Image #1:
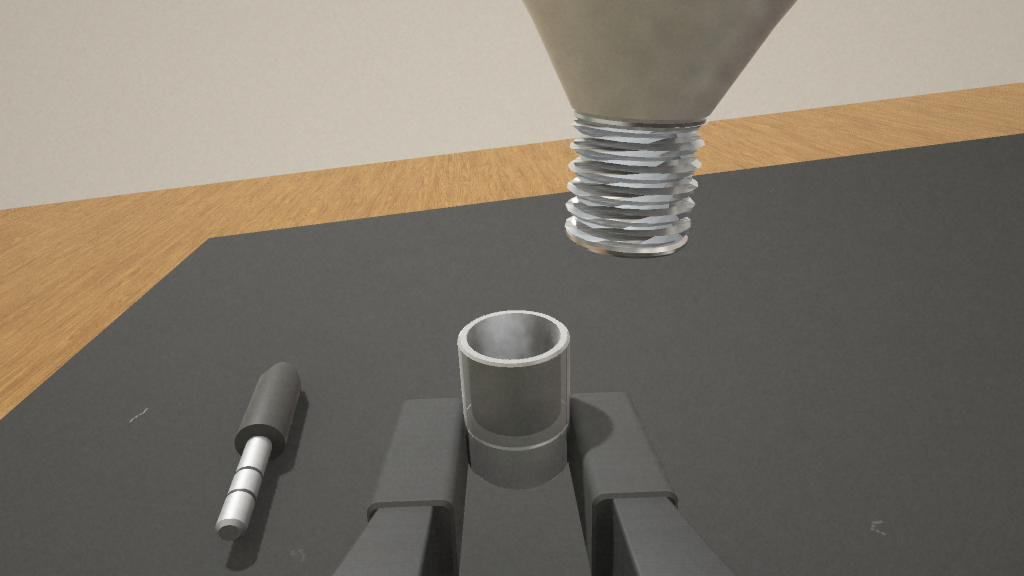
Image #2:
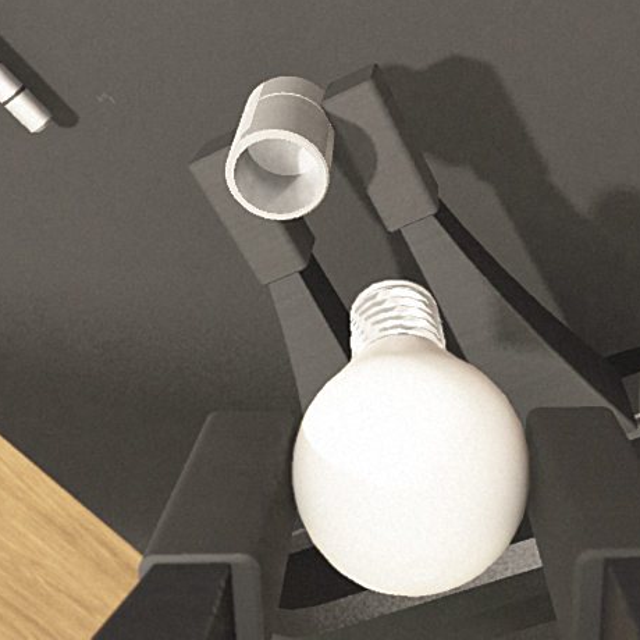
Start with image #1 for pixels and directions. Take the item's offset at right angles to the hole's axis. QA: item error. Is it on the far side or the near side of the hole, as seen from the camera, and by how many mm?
Near side, 17.9 mm
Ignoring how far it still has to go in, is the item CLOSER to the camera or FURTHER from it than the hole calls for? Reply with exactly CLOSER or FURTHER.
CLOSER
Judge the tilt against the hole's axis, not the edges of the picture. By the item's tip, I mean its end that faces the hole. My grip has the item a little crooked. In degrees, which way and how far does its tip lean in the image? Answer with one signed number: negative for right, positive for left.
4°
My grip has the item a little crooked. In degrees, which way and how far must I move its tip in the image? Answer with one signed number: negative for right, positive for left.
-4°
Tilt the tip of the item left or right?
Right
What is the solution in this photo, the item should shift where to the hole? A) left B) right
A
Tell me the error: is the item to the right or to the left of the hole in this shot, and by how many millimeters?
To the right, 14.7 millimeters
